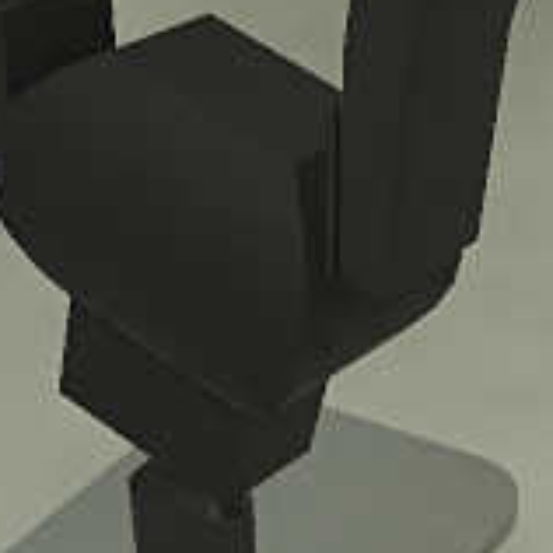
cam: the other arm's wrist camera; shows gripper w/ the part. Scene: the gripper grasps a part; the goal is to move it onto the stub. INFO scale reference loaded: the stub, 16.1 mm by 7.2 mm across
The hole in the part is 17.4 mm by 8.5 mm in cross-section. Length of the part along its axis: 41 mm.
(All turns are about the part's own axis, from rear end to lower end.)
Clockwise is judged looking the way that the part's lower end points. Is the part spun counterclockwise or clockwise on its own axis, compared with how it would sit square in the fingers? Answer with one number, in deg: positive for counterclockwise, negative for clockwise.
0
